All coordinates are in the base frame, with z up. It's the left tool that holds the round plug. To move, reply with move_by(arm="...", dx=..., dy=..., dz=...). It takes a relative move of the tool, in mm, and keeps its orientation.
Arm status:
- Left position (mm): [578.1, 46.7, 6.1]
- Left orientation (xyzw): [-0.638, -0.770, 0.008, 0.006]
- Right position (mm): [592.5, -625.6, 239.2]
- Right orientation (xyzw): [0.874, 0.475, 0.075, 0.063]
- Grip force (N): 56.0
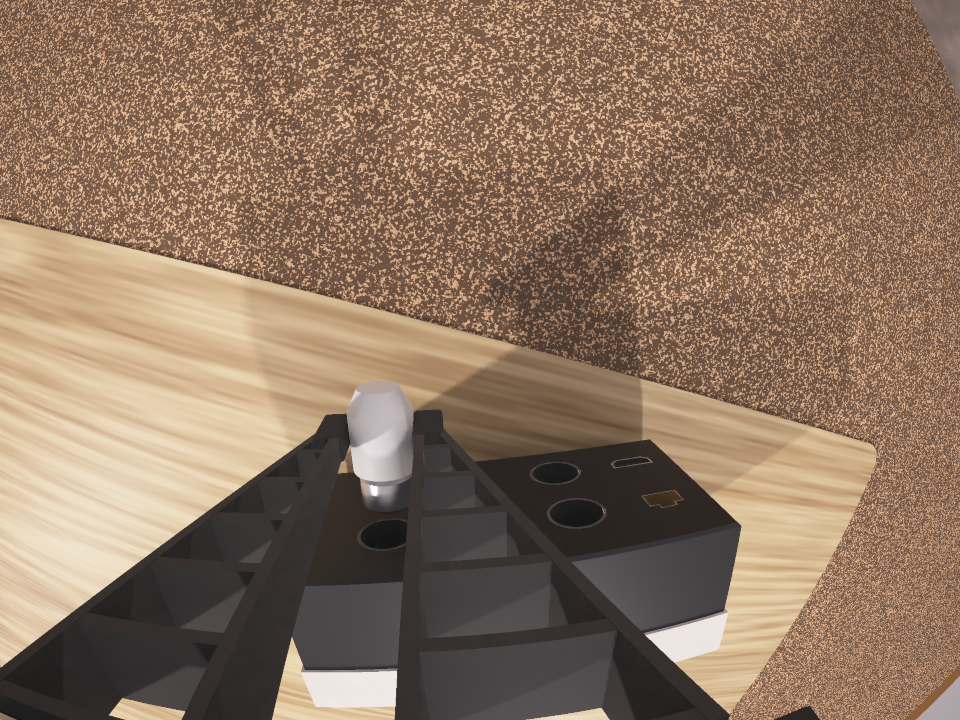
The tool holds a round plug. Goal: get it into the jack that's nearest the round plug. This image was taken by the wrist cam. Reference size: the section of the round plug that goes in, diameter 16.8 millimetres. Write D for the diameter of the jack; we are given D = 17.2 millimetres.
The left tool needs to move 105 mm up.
move_by(arm="left", dx=0.0, dy=0.0, dz=105.0)
